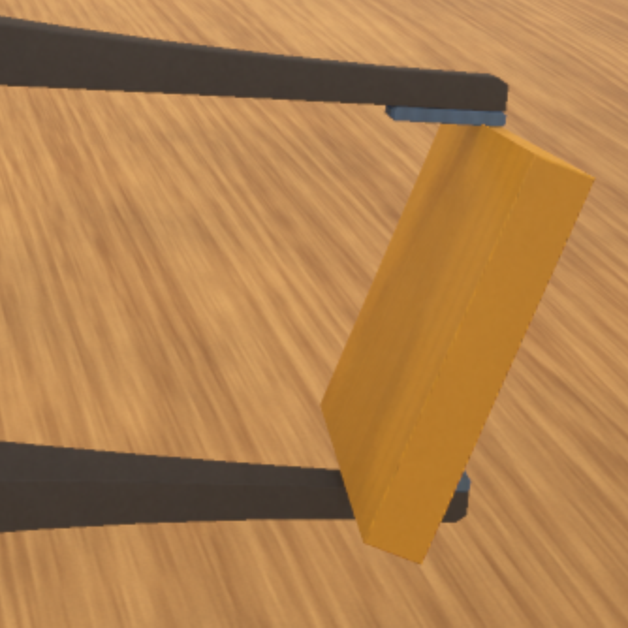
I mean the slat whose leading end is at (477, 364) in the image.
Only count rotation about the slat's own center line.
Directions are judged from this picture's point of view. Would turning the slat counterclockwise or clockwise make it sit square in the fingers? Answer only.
Counterclockwise

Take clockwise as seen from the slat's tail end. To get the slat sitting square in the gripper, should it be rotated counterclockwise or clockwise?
Clockwise

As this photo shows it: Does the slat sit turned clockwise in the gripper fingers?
Yes
